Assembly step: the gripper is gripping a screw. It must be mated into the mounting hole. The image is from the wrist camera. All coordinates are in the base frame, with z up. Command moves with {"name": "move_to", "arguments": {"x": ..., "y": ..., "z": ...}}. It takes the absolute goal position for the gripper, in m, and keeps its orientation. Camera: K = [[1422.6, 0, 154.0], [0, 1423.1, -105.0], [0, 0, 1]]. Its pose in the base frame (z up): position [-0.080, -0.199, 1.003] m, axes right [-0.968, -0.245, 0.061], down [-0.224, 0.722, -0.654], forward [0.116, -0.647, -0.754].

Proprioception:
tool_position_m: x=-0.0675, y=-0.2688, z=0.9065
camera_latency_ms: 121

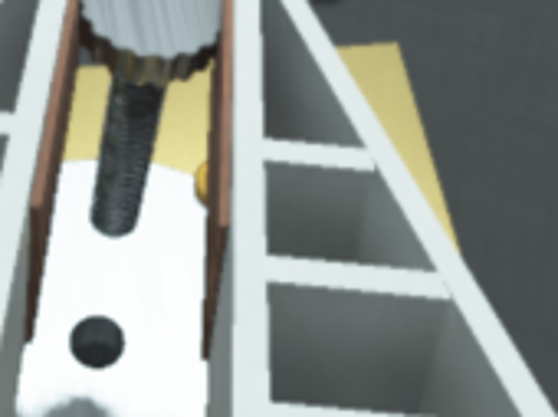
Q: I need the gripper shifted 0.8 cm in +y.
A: {"name": "move_to", "arguments": {"x": -0.0675, "y": -0.2608, "z": 0.9065}}
